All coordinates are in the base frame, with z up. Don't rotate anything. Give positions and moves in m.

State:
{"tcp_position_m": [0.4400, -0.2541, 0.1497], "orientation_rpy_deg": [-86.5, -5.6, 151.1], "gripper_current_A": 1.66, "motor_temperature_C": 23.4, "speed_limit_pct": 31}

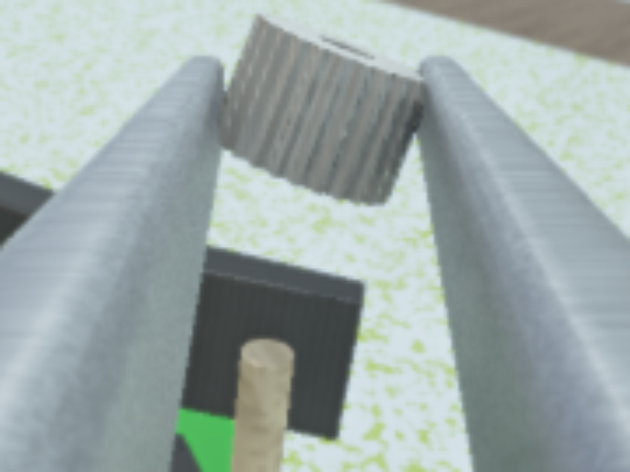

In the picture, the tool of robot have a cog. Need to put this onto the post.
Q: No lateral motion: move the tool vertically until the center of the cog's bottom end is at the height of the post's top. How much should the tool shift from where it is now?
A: [0.0000, 0.0000, -0.0232]
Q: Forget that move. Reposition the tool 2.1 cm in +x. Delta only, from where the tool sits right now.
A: [0.0210, 0.0000, 0.0000]
